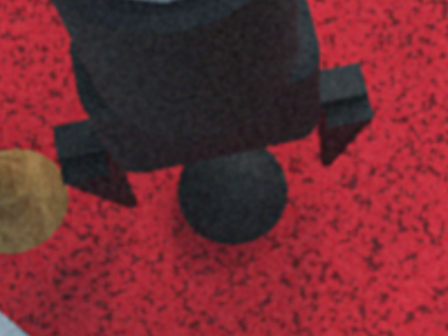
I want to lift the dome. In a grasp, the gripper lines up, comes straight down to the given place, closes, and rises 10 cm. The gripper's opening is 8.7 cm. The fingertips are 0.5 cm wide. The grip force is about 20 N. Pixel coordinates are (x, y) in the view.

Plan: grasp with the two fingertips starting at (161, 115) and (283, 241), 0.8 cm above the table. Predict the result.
It's held firmly, and lifts cleanly.
